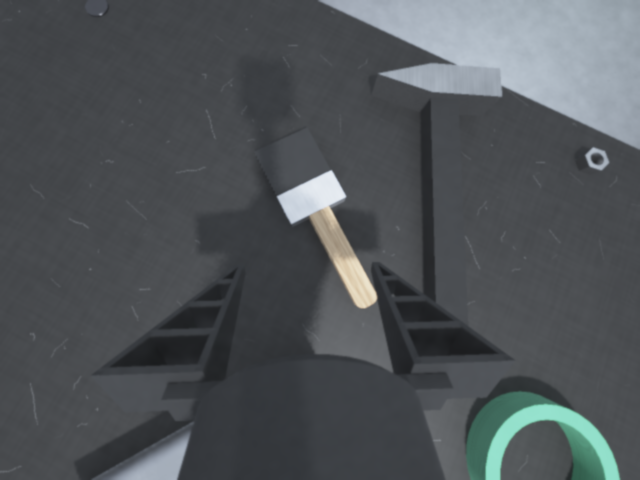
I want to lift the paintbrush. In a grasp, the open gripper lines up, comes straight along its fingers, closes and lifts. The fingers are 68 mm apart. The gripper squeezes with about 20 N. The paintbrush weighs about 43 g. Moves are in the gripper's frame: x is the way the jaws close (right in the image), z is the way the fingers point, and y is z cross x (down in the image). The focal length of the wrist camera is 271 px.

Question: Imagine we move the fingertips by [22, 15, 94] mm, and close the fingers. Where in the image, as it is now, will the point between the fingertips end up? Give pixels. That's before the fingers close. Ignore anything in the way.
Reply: [333, 206]

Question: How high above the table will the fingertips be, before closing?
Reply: 7 mm

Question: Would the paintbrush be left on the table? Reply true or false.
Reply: true

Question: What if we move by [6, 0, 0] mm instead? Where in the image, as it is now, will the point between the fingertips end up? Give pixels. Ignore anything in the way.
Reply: [320, 267]

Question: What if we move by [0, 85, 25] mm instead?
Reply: [309, 327]
